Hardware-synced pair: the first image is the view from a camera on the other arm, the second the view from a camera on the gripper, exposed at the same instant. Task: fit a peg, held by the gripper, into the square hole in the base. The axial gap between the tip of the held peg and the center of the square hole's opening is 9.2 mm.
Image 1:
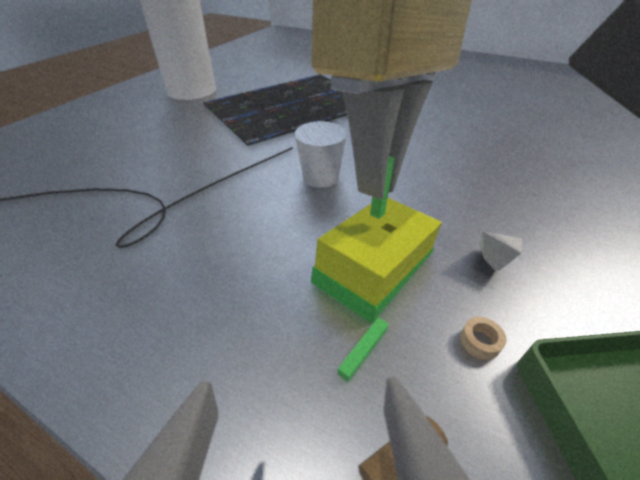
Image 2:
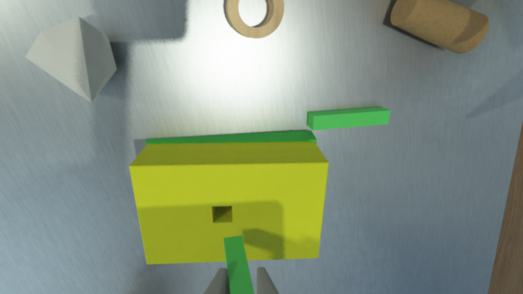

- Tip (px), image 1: [377, 214]
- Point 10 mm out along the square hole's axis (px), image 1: [391, 215]
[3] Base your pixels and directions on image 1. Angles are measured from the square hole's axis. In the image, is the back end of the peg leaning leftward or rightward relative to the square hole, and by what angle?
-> Leftward, 3.6°
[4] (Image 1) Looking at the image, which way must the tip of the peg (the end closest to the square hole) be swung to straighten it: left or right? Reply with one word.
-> left
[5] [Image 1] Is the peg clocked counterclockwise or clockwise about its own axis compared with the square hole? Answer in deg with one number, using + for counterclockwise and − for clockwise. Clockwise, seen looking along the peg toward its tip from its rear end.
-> +1.8
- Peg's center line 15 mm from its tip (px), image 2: [237, 271]
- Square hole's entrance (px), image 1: [388, 227]
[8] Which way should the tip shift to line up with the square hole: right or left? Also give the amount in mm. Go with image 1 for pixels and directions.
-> 9.4 mm right
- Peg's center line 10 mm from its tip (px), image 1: [379, 202]
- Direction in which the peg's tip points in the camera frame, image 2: [-0.20, -0.38, 0.90]
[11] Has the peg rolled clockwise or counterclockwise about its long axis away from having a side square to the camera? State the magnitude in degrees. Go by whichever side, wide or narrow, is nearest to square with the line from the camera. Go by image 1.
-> Unclear from this view: somewhere between 31.0° clockwise and 7.0° counterclockwise. A closer look or another angle would help.
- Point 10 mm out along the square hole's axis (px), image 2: [220, 229]
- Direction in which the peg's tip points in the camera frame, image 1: [0.01, 0.72, 0.70]
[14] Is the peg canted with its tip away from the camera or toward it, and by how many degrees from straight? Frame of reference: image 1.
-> Tip away from the camera, 7.0°
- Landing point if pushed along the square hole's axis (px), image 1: [375, 225]
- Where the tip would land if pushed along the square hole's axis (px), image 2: [233, 229]
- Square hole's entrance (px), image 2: [222, 214]
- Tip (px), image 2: [233, 243]
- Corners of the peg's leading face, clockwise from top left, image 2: [223, 237], [241, 235], [242, 249], [224, 252]
